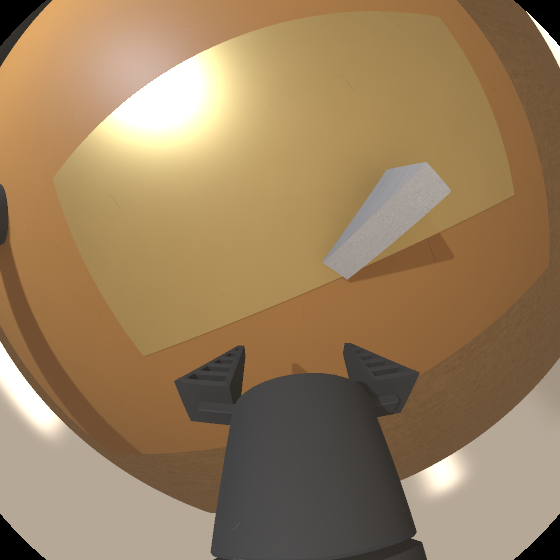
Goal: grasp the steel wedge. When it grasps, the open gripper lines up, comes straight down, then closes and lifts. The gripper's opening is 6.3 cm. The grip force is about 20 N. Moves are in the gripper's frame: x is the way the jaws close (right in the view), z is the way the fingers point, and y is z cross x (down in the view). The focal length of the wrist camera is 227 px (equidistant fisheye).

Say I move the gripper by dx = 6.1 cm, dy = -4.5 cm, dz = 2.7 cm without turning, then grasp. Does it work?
No.

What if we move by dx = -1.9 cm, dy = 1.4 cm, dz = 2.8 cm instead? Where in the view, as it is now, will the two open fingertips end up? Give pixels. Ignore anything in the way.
(226, 342) and (307, 342)

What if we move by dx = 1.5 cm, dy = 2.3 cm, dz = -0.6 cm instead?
(269, 383) and (361, 378)

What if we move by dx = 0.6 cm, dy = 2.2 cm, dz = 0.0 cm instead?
(256, 375) and (347, 372)

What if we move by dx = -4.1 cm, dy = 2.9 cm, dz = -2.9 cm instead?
(181, 408) and (280, 415)

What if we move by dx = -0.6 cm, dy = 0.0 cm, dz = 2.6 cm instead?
(241, 328) and (327, 327)

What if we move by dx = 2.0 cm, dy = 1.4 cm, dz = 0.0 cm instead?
(277, 367) and (368, 361)

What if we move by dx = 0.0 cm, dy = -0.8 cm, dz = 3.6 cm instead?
(250, 312) and (333, 311)
